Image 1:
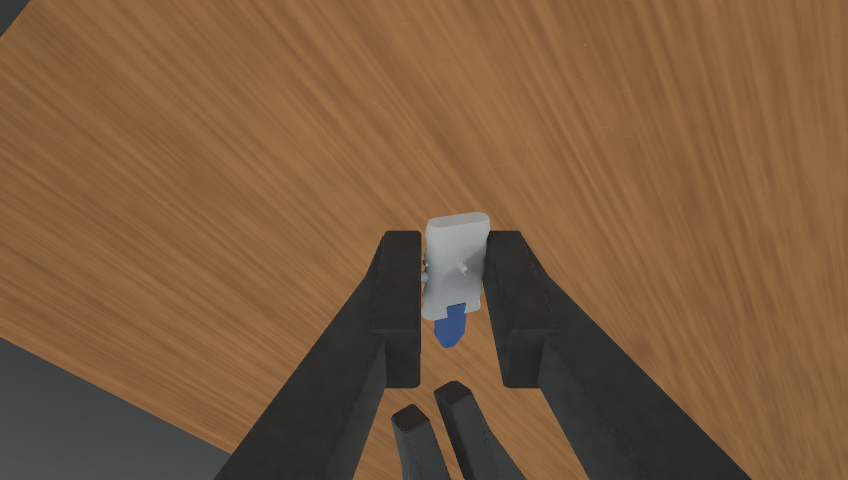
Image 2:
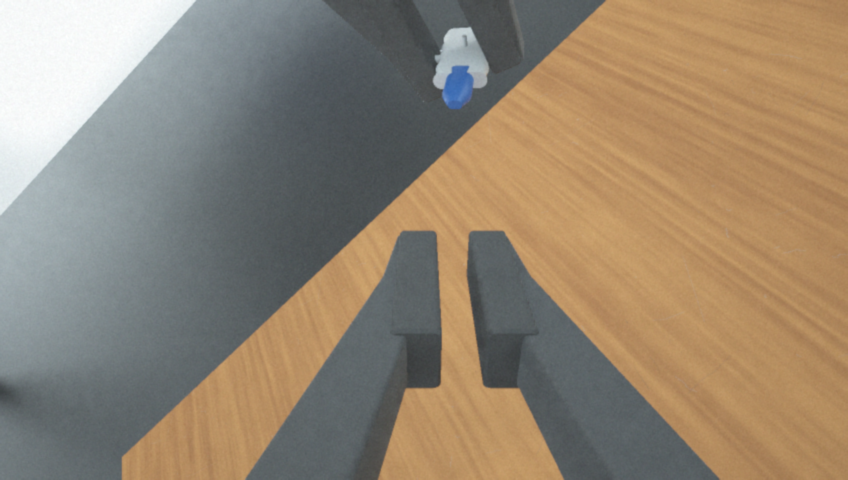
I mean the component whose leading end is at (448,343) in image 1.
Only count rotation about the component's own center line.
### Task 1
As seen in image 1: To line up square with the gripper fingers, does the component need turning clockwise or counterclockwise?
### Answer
Clockwise
